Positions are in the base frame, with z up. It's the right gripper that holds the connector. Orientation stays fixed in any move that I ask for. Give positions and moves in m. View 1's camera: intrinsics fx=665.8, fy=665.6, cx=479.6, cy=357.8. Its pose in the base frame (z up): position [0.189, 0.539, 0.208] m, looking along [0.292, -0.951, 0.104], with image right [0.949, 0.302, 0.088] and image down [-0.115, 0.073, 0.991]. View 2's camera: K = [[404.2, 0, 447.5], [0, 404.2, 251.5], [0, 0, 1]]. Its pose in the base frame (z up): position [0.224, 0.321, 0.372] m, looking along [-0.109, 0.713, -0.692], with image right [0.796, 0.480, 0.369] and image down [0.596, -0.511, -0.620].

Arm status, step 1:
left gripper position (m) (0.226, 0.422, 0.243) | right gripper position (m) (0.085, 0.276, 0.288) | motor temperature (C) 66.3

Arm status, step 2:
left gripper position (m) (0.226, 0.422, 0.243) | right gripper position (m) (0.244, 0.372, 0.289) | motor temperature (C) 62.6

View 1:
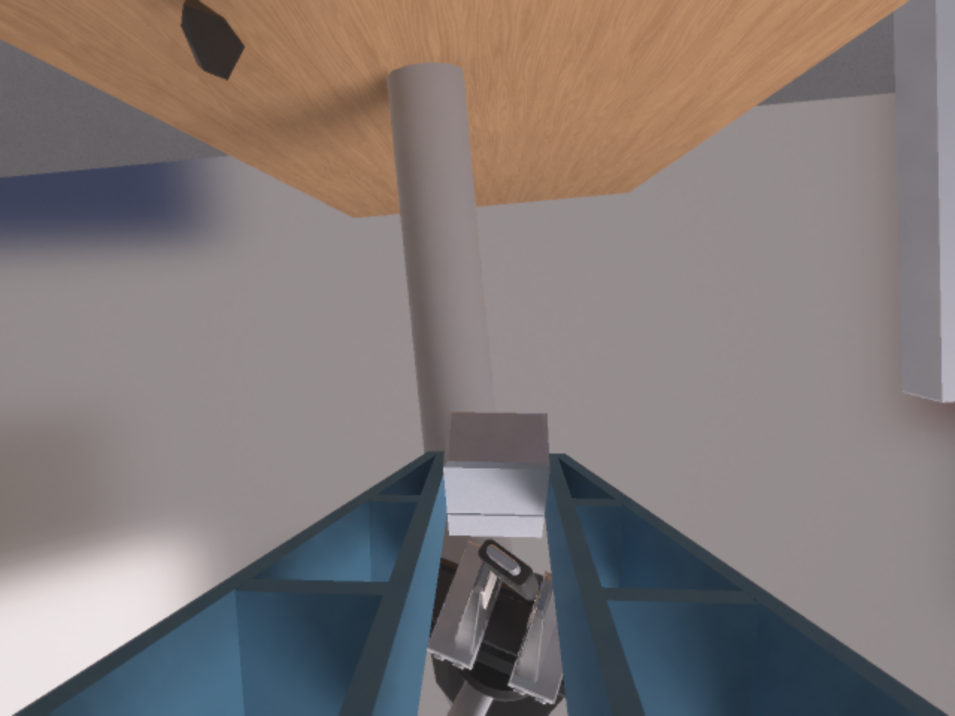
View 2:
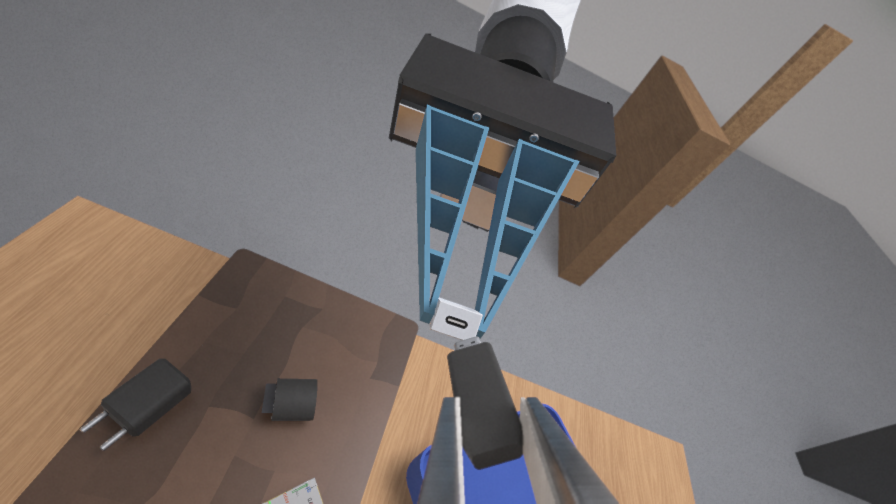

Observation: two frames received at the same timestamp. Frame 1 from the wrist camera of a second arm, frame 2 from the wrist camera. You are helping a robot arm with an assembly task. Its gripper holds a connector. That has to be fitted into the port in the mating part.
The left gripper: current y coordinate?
0.422 m
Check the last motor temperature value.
62.6 C
